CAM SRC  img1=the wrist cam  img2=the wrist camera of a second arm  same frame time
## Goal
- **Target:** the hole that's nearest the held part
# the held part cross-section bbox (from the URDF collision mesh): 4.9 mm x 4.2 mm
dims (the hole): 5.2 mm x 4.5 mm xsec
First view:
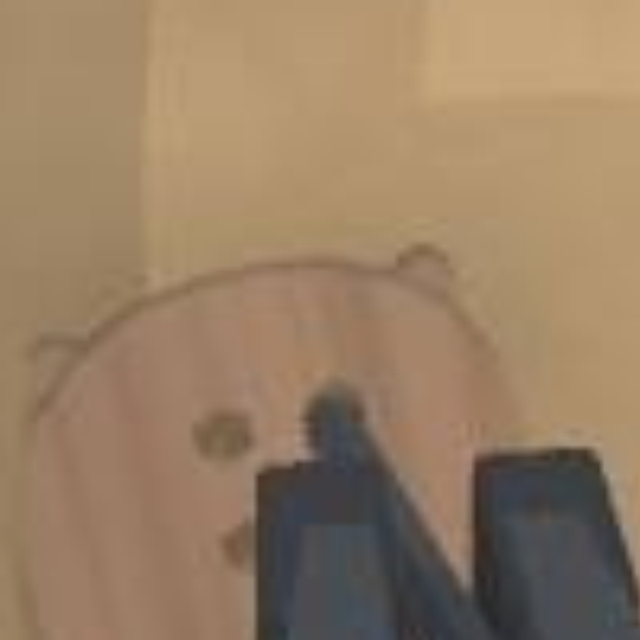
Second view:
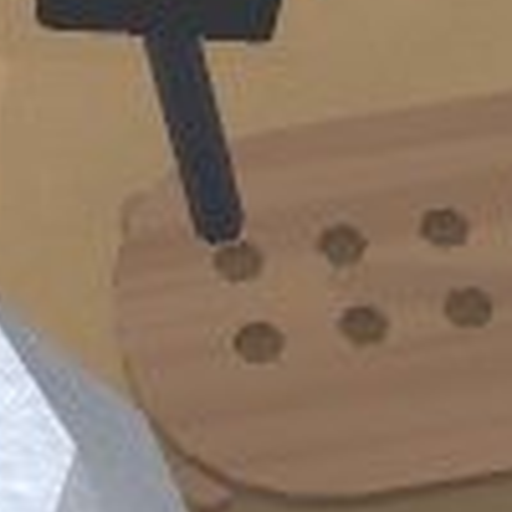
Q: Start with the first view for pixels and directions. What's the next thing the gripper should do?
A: Swing the held part's rear end 6° to the left and 10° away from the viewer, pivoting on its leading end. Move the held part 0.7 mm to the right and 2.1 mm away from the viewer. Then slide it straight in.
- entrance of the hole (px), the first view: (336, 408)
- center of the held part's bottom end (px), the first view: (329, 425)
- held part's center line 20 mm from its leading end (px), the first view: (370, 501)
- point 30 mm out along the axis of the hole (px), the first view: (367, 604)
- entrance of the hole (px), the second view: (239, 261)
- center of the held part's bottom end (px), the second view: (220, 227)
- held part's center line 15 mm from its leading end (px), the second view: (193, 121)
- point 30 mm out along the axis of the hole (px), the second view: (249, 65)
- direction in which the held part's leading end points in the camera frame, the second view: [0.23, 0.54, 0.81]
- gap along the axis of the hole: 7.1 mm
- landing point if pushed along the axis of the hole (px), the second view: (218, 270)
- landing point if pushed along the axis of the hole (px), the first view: (324, 386)
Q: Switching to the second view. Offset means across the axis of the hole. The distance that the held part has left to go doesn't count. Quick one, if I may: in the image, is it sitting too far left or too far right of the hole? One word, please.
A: left
